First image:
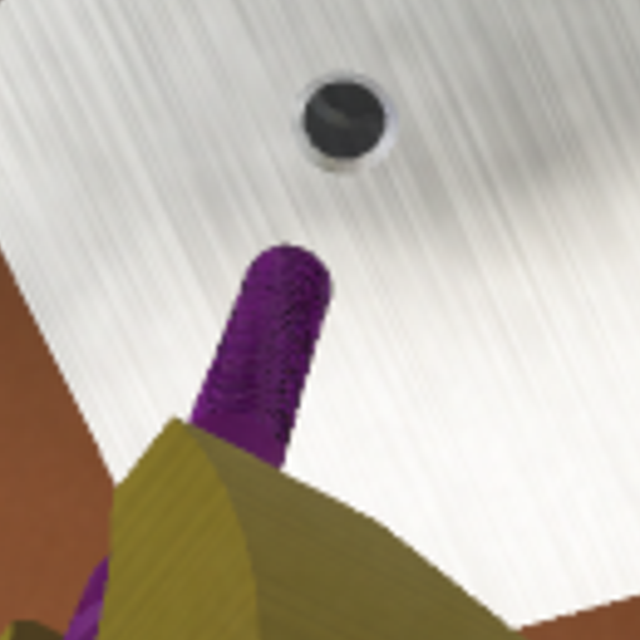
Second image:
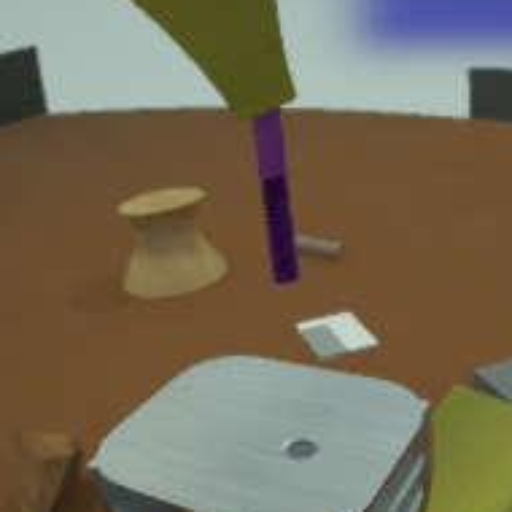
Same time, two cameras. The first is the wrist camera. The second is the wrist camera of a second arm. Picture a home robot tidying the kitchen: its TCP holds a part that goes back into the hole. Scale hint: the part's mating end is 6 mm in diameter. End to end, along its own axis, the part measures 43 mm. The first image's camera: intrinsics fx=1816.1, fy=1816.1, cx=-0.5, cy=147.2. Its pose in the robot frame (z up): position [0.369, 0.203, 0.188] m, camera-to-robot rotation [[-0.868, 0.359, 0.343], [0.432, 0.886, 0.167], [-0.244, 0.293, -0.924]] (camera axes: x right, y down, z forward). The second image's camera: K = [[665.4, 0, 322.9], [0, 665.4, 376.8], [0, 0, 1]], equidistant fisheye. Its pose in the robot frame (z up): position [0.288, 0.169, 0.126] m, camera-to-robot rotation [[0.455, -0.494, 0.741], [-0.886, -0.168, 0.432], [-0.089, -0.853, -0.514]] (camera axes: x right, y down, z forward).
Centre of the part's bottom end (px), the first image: (289, 282)
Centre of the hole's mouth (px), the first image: (343, 123)
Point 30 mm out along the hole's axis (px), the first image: (316, 235)
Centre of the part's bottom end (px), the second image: (286, 279)
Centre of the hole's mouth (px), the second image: (301, 446)
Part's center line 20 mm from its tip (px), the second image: (274, 186)
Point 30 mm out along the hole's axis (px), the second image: (286, 338)
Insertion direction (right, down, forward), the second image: [0.09, 0.85, 0.51]
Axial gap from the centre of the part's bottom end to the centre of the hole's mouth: 44 mm
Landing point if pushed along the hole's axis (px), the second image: (307, 448)
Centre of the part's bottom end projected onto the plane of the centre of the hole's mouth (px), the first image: (337, 103)
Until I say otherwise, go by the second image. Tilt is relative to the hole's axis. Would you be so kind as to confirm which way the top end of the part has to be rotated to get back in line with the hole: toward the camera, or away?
Toward
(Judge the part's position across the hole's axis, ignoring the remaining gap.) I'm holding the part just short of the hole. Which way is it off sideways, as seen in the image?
Right.
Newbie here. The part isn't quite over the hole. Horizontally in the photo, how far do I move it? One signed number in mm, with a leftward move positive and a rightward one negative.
+2 mm
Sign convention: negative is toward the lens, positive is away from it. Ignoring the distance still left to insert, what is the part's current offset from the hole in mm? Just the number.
-1
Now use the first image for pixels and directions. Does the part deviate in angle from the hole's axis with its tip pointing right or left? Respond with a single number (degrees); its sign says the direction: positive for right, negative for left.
2
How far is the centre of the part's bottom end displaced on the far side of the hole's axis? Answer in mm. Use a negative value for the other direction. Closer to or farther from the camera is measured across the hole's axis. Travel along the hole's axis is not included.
-2
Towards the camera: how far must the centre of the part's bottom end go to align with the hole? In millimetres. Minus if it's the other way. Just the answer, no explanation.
-2
